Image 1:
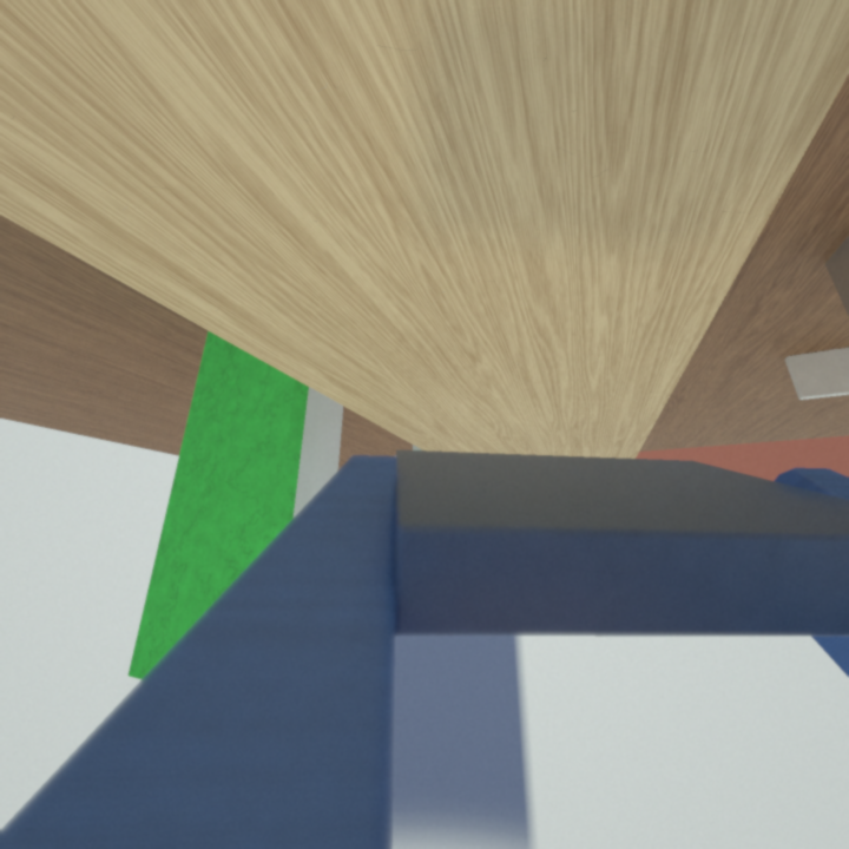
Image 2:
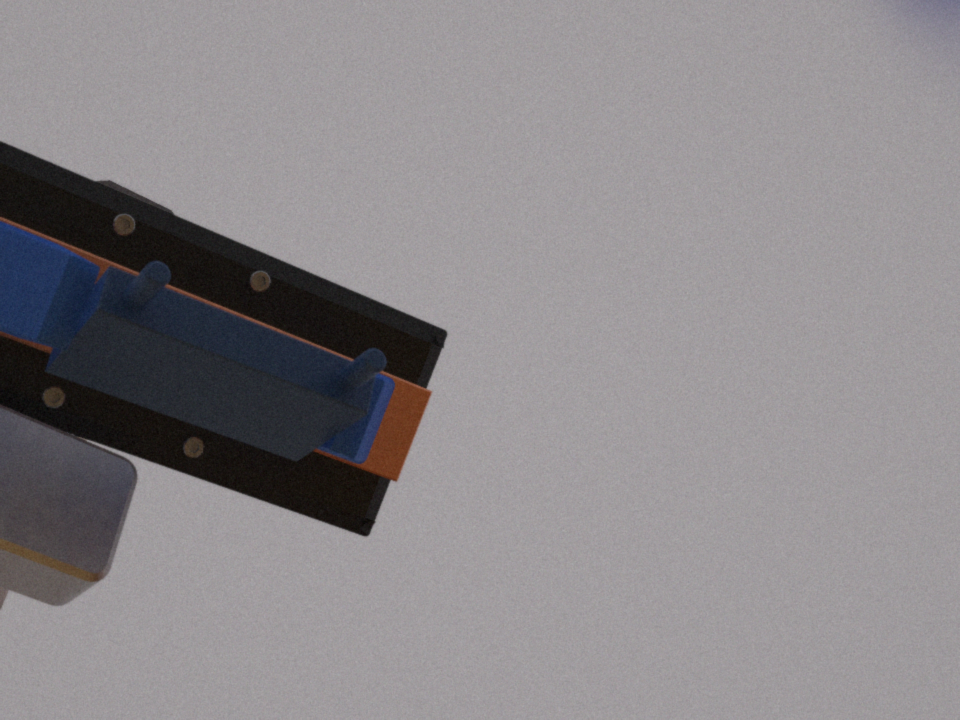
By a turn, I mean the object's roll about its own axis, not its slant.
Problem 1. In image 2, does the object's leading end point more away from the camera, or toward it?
toward
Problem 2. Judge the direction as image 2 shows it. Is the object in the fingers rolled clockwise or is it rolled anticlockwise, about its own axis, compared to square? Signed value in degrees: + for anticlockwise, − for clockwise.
0.4
